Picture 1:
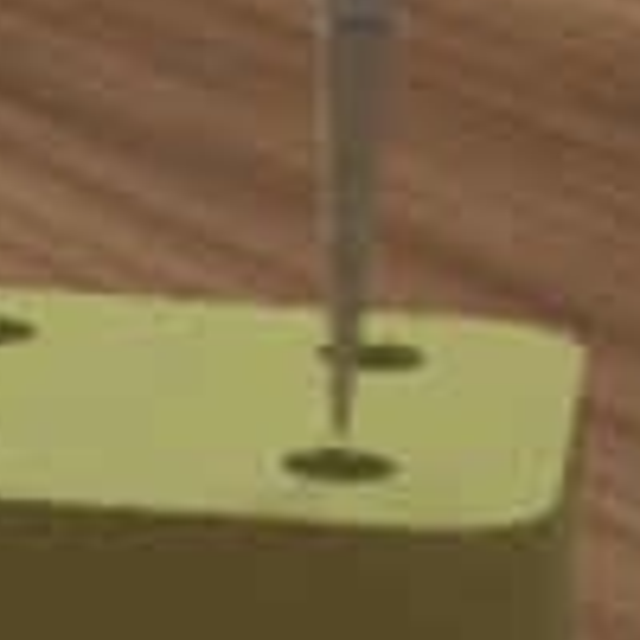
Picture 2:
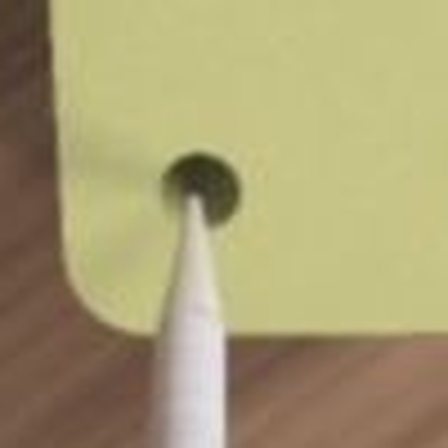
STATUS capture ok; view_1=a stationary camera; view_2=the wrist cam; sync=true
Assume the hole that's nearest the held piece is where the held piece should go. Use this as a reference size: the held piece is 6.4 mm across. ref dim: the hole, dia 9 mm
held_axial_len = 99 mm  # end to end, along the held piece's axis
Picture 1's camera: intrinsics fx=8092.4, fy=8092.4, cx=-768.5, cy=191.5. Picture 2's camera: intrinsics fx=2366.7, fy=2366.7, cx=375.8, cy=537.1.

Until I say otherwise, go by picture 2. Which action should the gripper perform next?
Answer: It's lined up and straight, so slide it straight in.
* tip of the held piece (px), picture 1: (340, 436)
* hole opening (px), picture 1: (340, 465)
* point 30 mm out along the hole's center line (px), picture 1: (357, 90)
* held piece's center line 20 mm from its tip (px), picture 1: (351, 185)
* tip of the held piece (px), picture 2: (193, 201)
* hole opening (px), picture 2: (200, 192)
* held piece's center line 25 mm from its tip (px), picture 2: (190, 301)
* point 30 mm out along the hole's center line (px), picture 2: (196, 312)
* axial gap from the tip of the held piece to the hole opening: 2.6 mm
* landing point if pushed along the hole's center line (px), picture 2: (193, 191)
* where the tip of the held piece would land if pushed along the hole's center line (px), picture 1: (338, 468)
